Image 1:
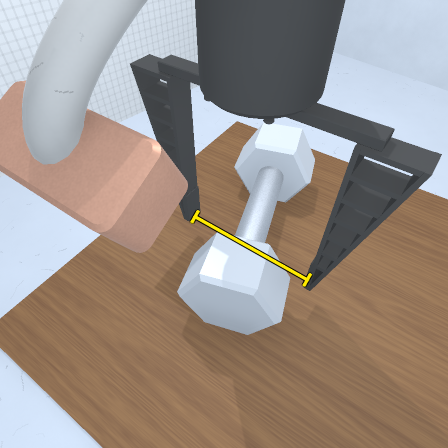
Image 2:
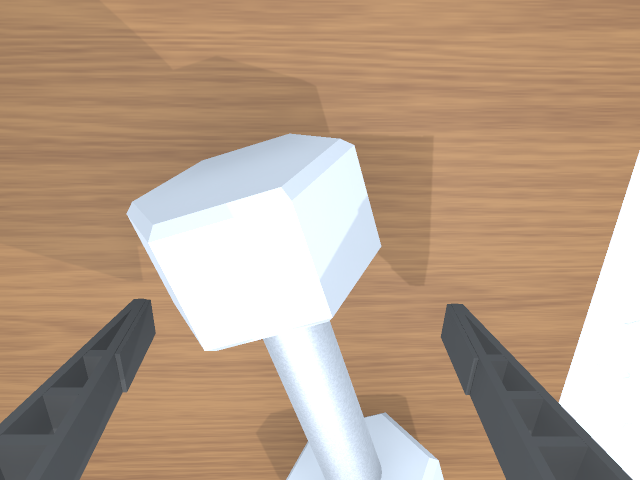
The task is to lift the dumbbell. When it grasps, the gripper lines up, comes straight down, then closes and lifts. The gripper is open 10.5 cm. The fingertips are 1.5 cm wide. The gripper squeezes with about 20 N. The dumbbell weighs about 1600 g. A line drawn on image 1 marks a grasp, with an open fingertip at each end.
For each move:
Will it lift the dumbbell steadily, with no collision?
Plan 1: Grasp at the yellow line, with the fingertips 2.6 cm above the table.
No
